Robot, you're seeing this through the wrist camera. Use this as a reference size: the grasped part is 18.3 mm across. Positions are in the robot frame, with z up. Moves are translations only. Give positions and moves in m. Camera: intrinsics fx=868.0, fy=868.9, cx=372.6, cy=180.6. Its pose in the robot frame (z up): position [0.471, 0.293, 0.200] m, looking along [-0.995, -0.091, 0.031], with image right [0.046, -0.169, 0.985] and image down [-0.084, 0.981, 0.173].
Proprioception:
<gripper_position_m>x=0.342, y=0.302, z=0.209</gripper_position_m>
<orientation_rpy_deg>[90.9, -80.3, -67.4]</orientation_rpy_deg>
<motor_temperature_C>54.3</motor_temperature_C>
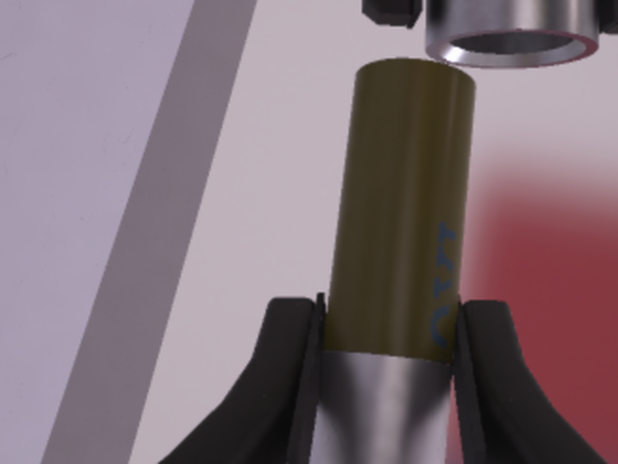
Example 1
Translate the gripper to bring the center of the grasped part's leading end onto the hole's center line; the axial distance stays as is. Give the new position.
x=0.341, y=0.300, z=0.223
